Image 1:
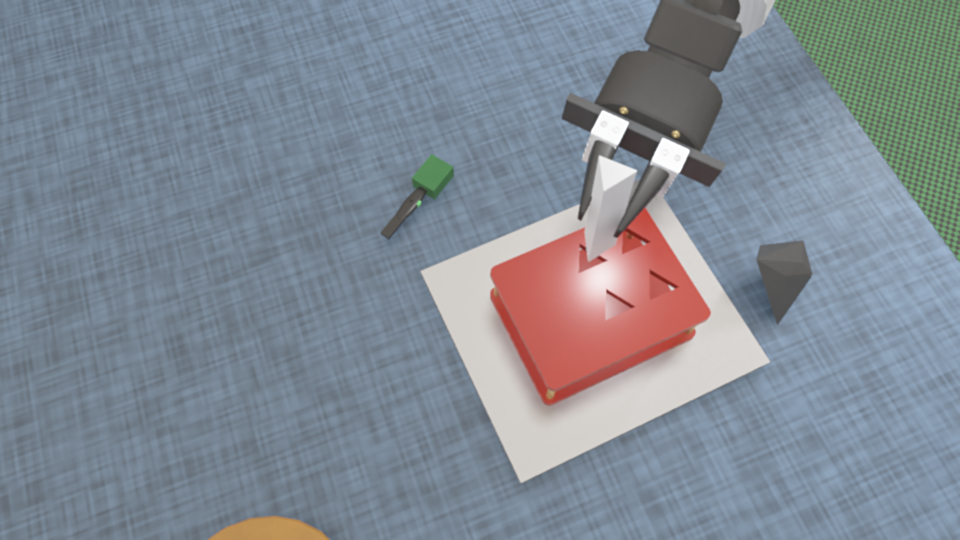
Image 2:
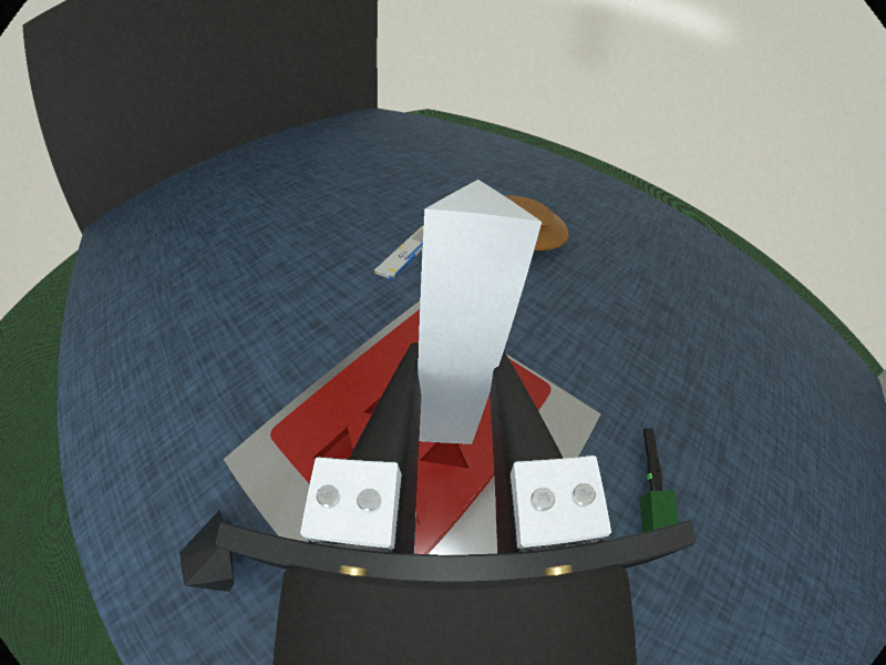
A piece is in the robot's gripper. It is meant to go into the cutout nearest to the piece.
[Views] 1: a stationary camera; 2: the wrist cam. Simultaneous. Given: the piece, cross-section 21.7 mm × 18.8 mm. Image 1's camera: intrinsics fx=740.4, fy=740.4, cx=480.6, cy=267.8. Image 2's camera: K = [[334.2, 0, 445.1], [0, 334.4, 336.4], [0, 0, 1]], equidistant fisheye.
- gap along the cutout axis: 23.0 mm
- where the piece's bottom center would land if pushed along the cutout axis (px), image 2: (441, 449)

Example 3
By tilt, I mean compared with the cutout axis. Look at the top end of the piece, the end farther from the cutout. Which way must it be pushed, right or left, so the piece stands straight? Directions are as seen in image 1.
Right

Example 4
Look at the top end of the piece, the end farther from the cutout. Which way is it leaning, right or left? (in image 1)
Left

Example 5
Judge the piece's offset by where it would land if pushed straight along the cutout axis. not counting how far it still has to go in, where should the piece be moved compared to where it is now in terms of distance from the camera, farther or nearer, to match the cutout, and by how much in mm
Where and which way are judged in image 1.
farther, 1.1 mm

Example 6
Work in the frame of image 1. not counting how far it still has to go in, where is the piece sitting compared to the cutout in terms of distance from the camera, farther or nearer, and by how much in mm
nearer, 1.1 mm
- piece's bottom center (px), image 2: (444, 428)
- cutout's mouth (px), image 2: (446, 451)
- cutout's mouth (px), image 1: (588, 259)
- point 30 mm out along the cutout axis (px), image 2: (451, 422)
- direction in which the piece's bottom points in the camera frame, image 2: [-0.08, 0.68, 0.73]
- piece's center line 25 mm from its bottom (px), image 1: (600, 229)
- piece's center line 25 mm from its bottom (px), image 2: (450, 394)
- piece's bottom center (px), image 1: (596, 246)
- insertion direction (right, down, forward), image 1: [0.00, 0.41, 0.91]

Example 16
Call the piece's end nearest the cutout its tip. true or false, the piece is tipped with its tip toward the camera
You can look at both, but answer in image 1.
false

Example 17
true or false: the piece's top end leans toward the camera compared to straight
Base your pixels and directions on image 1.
true
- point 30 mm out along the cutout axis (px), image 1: (594, 239)
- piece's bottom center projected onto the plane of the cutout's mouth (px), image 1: (591, 261)

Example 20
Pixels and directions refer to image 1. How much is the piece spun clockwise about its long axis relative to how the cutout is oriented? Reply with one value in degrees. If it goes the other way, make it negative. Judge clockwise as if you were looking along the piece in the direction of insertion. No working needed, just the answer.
-7.8

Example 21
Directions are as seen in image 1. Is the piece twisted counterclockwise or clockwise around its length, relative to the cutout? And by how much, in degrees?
7.8 deg counterclockwise

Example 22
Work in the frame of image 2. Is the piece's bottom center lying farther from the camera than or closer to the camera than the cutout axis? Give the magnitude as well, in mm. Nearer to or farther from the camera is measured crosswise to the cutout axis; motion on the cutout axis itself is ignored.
0.6 mm farther
